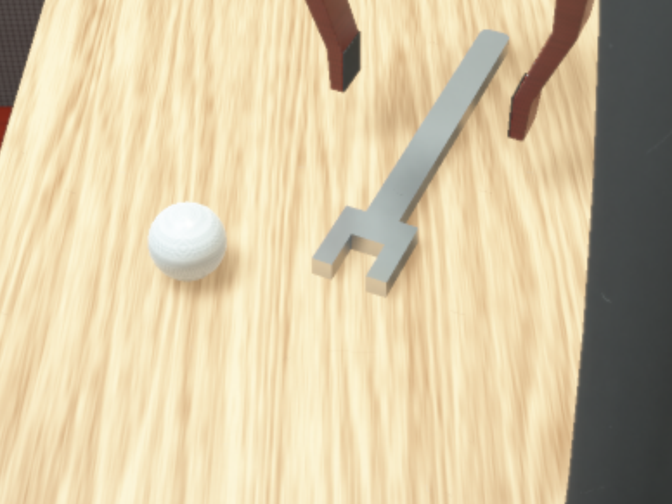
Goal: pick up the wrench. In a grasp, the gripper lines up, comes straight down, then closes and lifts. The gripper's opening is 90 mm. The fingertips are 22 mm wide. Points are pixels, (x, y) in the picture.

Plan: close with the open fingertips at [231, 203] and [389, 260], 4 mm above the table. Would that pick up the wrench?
No
